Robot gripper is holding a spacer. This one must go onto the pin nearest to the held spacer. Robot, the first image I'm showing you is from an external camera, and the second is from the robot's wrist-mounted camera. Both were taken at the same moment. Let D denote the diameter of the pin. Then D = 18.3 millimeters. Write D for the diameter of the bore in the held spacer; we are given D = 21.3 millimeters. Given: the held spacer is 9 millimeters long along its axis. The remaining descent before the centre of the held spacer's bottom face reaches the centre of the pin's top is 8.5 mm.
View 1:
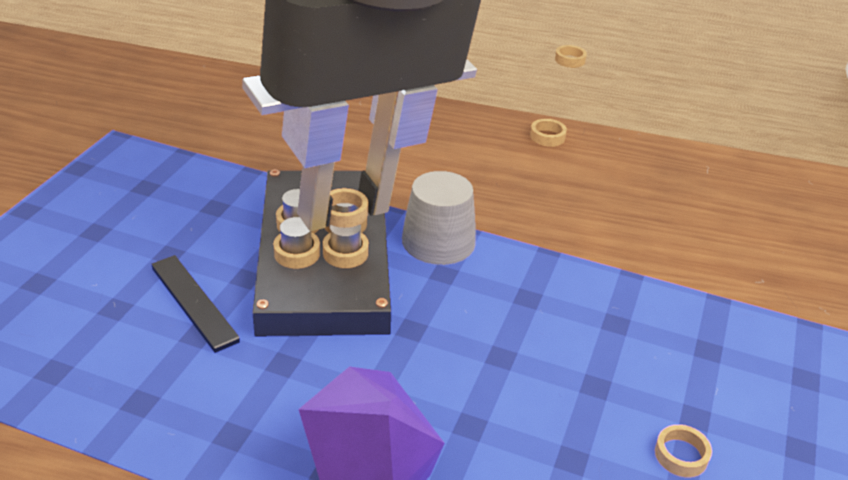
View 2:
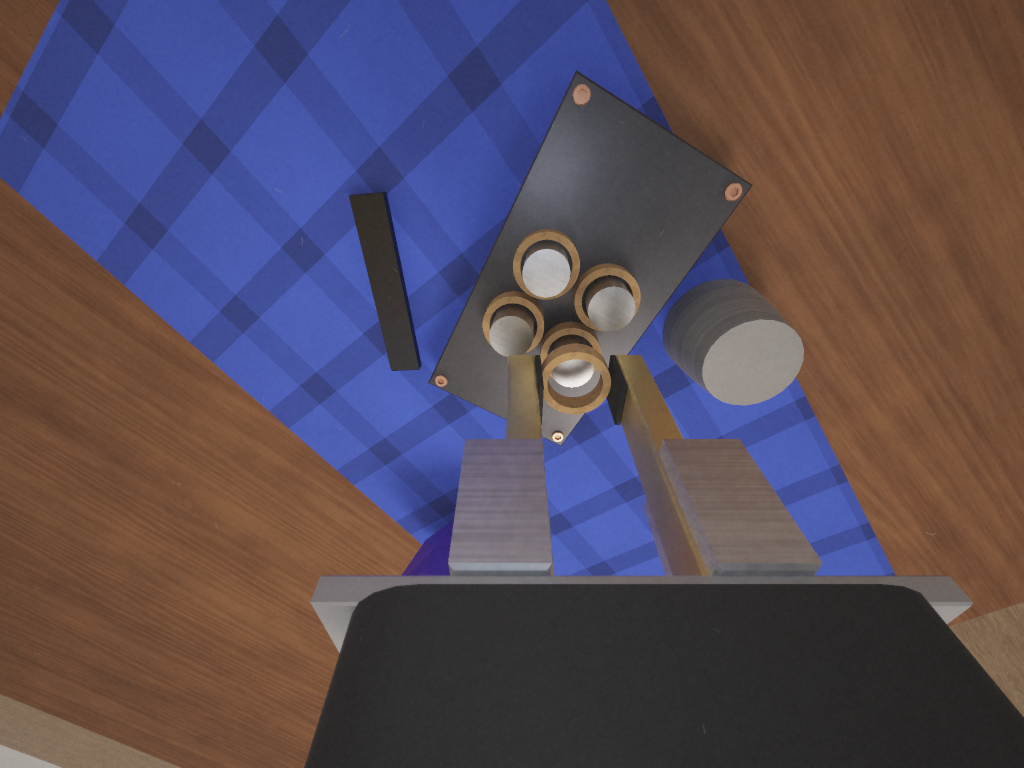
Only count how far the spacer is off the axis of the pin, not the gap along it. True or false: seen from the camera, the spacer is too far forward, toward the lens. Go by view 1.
False
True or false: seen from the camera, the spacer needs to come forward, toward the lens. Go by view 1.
True
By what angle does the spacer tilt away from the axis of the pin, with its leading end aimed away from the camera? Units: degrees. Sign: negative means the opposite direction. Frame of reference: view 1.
0
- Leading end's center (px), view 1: (344, 213)
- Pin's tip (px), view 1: (345, 226)
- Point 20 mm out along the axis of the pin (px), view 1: (345, 199)
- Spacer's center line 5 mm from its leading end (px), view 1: (344, 207)
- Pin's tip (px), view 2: (572, 368)
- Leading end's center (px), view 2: (573, 374)
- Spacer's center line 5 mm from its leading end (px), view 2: (574, 380)
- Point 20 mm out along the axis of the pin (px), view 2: (575, 391)
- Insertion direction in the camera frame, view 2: [0.07, -0.47, 0.88]
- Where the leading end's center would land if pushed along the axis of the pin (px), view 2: (572, 365)
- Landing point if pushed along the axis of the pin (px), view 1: (344, 225)
